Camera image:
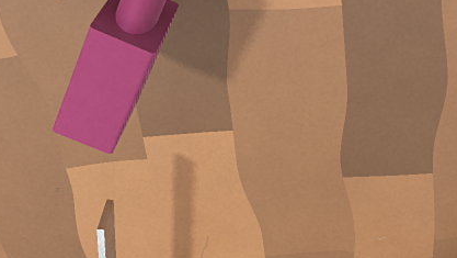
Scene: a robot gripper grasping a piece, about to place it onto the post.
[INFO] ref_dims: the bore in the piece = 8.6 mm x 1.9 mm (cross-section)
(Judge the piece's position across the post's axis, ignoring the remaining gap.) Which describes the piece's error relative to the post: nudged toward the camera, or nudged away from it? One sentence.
It's nudged toward the camera.

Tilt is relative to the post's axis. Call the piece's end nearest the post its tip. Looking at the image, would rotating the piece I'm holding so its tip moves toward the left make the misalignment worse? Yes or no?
Yes

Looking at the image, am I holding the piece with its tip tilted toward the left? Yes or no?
Yes

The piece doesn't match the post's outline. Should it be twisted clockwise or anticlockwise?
anticlockwise
